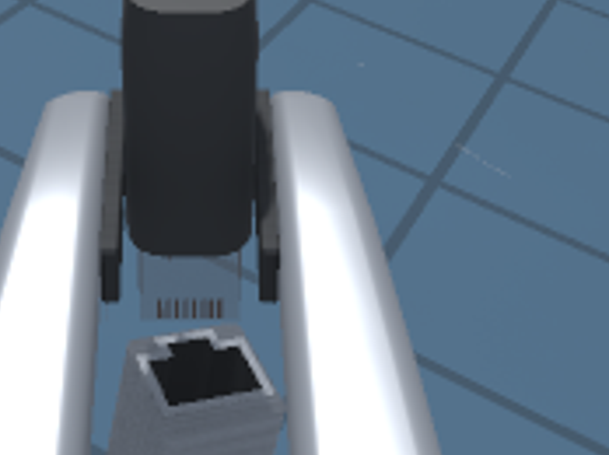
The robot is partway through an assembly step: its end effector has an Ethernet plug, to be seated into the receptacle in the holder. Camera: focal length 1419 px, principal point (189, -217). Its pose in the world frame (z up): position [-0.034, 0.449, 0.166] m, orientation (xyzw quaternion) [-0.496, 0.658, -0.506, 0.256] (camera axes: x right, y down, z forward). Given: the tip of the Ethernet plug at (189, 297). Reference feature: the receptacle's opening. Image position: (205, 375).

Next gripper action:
Tilt the Ethernet plug's top 8° to the right and 12° away from the viewer, pivoting on its lower end. Turn it 22° anticlockwise, as seen from its top. Shift the Ethernet plug 4 mm to the right and 2 mm toward the viewer. Then push it straight in.
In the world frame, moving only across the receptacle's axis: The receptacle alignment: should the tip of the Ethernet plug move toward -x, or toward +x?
-x
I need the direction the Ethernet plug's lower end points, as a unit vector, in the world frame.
[0.10, -0.22, -0.97]
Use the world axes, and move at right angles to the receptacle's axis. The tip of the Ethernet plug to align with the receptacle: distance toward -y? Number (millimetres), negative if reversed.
2
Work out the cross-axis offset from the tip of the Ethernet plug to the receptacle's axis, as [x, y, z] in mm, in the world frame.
[-4.0, -1.9, 0.0]
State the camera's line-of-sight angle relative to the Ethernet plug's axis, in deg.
38°
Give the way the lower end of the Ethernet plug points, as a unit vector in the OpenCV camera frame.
[0.00, 0.85, 0.52]
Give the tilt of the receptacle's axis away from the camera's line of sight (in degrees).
47°
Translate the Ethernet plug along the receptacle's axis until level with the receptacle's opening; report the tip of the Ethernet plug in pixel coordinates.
(178, 353)
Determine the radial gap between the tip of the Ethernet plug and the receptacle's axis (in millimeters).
4 mm
